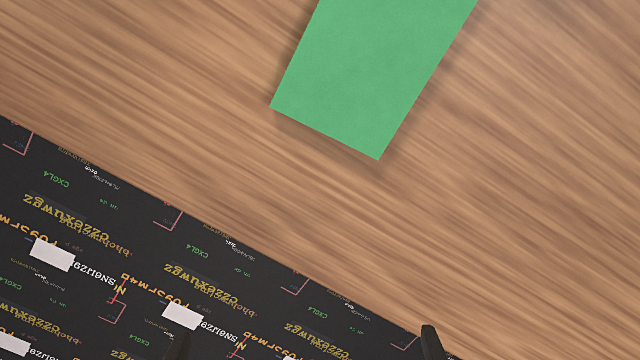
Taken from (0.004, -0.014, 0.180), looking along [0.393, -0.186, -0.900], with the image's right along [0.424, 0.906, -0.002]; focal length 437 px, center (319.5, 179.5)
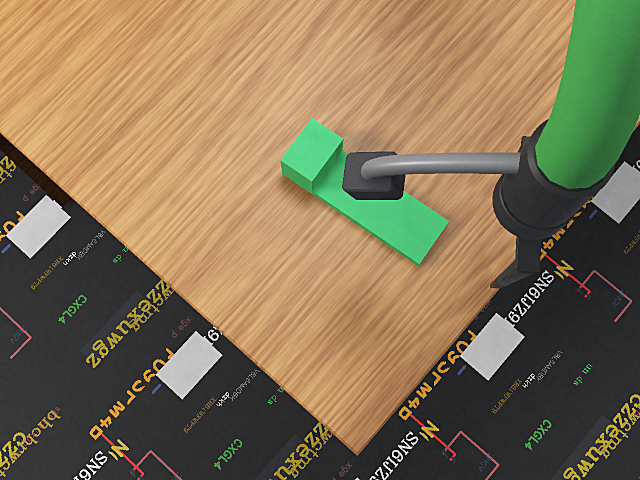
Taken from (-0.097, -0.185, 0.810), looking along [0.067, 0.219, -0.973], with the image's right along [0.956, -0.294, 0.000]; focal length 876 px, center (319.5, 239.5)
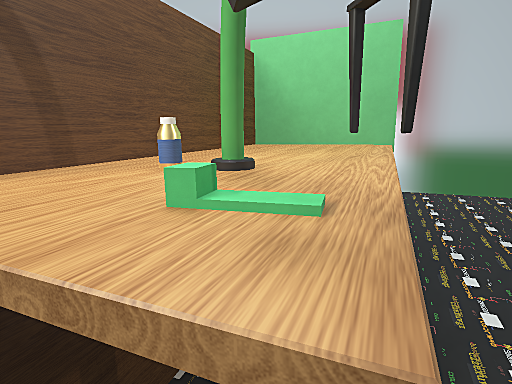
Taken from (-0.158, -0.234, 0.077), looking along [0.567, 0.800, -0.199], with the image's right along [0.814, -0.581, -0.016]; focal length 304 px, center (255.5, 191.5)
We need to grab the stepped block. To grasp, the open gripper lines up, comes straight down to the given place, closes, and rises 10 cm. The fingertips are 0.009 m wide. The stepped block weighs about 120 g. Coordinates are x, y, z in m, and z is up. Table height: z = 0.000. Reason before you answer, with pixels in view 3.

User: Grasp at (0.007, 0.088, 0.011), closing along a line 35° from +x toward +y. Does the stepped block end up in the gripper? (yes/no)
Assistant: Open fingertips: (196, 193) and (226, 182)
Their height above the table: 0.011 m
Way in: a finger hits the stepped block at (196, 166).
Answer: no
